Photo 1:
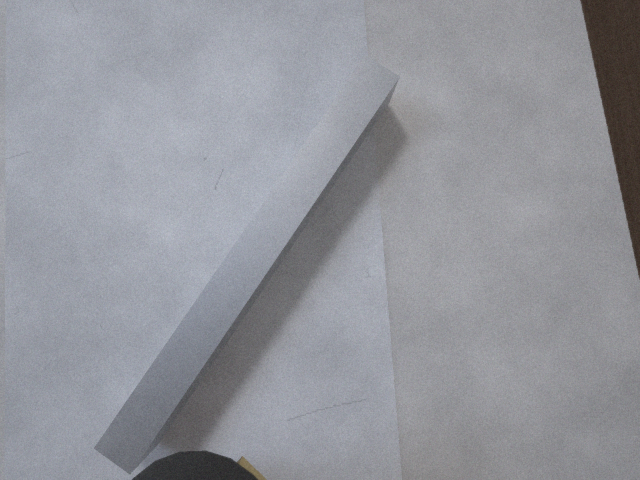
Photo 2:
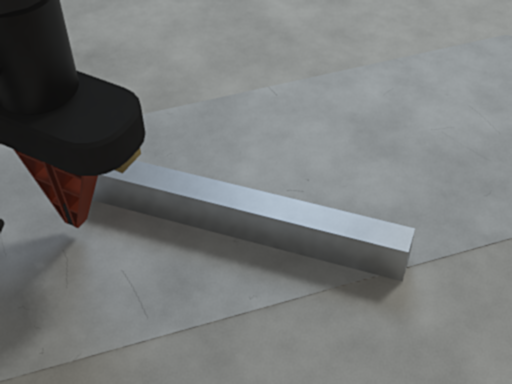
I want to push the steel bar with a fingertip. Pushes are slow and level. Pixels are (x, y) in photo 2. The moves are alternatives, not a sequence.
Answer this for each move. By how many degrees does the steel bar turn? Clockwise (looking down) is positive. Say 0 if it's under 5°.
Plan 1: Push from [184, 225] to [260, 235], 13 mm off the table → 0
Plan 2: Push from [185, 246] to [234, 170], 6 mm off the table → 31
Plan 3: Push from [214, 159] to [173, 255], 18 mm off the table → -33
